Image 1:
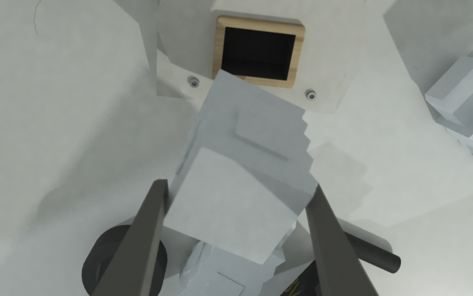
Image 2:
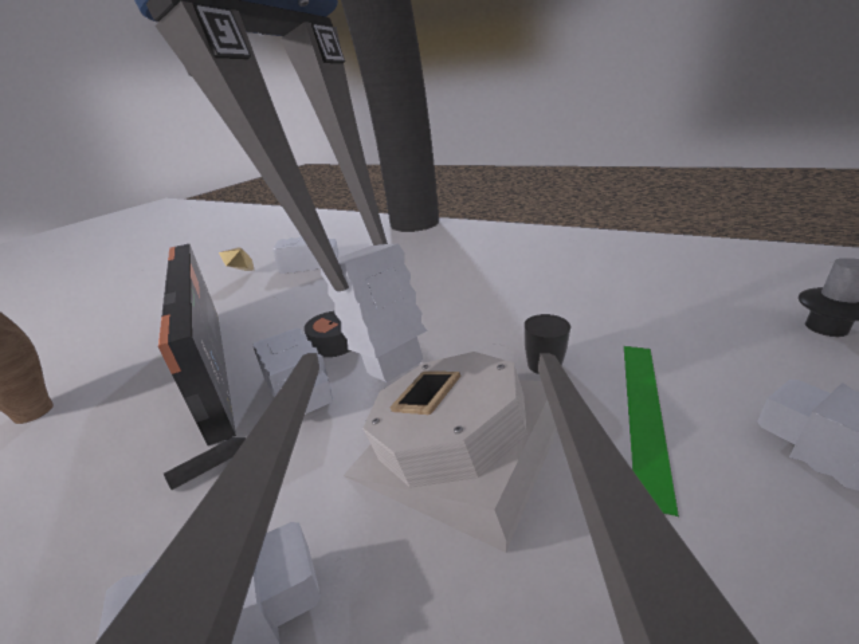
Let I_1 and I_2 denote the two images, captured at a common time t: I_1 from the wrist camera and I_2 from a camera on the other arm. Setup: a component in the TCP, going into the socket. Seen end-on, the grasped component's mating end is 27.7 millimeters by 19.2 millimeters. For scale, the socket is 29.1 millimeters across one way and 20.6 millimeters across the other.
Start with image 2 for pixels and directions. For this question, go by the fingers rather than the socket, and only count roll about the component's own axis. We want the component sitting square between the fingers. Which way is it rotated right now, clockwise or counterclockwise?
Right now it's rotated clockwise, by 25°.
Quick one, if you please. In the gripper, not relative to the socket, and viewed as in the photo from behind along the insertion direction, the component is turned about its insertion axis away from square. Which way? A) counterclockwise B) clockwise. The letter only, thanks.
B
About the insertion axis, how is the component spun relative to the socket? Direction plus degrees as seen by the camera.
CW 19°
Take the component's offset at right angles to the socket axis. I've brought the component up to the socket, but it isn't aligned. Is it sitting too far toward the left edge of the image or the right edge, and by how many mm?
The left edge, 10.7 mm
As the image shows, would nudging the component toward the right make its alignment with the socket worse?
No
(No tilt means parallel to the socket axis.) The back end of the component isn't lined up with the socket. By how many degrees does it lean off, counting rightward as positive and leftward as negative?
+5°
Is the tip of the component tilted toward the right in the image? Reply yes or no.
no
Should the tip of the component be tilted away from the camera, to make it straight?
Yes
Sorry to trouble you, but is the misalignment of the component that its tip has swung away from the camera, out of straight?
No
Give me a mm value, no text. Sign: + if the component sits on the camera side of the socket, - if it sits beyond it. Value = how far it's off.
-14.0
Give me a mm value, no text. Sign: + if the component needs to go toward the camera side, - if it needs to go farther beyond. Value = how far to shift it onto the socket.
14.0
